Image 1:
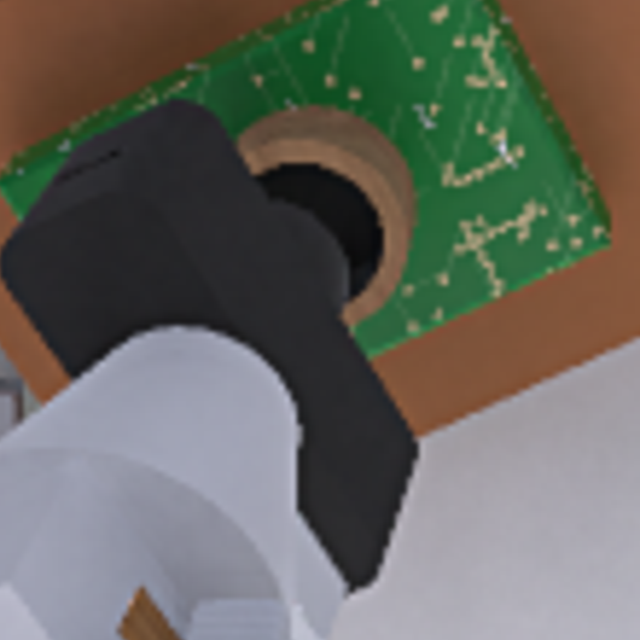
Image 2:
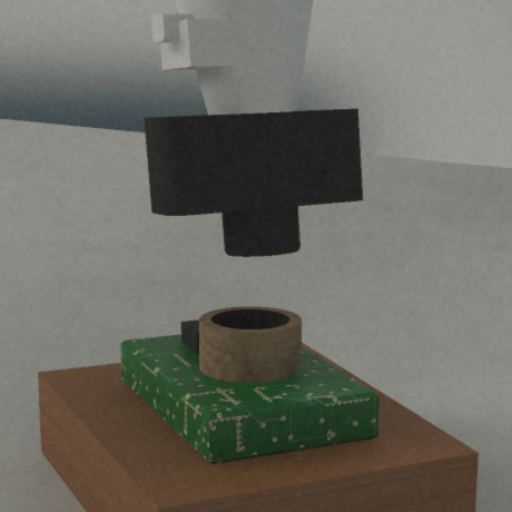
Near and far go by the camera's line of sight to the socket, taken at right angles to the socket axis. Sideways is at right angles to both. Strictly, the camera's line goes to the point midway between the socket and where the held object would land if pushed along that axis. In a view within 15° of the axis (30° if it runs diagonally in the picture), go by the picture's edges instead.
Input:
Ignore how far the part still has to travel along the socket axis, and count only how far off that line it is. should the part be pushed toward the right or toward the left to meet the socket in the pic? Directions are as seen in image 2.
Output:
toward the left
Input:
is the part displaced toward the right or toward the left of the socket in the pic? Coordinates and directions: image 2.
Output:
toward the right
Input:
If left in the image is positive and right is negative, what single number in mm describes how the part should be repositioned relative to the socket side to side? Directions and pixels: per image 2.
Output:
+2.6 mm
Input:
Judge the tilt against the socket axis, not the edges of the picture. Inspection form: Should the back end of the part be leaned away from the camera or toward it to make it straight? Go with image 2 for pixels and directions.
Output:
The back end should be leaned 6° toward the camera.
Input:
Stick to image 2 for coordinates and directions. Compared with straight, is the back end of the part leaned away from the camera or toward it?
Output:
Away from the camera
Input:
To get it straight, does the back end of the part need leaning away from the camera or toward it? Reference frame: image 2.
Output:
Toward the camera
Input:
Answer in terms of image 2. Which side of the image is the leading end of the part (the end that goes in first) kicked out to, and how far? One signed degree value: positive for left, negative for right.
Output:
-4°
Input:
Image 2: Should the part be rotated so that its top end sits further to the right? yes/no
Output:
yes
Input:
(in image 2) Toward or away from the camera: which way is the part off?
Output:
Away from the camera
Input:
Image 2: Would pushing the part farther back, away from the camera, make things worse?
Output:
Yes
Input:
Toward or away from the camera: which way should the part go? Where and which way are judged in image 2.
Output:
Toward the camera
